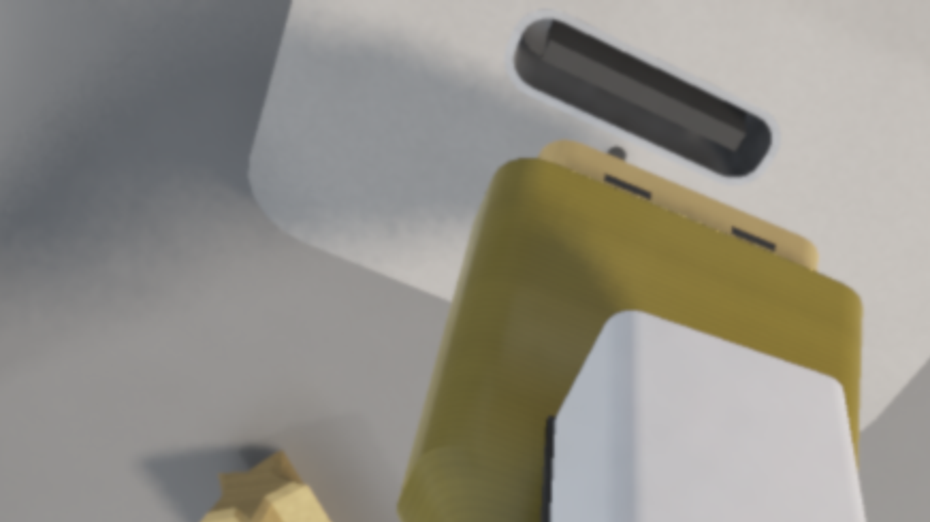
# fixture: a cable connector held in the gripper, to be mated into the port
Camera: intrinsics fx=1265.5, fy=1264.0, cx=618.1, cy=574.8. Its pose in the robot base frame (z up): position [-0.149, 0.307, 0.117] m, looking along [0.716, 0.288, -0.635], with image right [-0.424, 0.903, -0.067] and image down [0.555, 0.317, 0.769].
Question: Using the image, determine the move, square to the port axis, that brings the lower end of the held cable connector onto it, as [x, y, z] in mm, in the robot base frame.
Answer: [1.9, -3.3, 0.0]
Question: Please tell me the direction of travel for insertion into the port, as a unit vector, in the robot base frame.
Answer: [0.00, 0.00, -1.00]
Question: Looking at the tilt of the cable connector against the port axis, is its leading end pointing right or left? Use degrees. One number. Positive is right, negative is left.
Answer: 3
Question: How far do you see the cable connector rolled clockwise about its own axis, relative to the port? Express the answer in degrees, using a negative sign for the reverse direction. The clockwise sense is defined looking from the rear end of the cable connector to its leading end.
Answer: -2
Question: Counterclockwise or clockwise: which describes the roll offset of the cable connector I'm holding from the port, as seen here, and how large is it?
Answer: Counterclockwise, 2°.
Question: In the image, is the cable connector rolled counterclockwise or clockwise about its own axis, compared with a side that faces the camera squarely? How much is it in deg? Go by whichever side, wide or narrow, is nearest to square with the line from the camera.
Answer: 18 degrees clockwise
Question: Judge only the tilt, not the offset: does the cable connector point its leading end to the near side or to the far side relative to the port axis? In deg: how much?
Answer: 8 degrees to the near side
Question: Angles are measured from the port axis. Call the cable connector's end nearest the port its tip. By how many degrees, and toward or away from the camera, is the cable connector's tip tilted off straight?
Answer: 8 degrees, toward the camera.
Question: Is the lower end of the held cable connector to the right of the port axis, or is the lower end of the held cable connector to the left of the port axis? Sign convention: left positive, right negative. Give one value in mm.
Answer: -3.8
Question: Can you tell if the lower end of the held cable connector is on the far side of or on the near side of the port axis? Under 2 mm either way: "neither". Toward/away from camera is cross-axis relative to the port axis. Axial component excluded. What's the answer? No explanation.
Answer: neither
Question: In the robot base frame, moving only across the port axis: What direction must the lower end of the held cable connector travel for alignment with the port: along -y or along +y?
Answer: -y
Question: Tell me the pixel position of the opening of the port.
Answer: (645, 101)
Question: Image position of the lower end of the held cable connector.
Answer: (677, 217)
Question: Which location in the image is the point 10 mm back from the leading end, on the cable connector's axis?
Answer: (664, 301)
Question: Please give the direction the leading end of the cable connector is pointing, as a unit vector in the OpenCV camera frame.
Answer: [0.13, -0.84, 0.52]
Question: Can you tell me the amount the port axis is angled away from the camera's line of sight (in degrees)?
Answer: 30
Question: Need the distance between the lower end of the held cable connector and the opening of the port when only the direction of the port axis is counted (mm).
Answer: 19.3
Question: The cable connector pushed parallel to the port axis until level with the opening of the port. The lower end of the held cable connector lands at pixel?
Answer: (684, 100)
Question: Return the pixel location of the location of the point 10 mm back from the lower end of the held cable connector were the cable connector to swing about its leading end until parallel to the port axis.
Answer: (672, 289)
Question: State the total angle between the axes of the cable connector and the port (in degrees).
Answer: 8
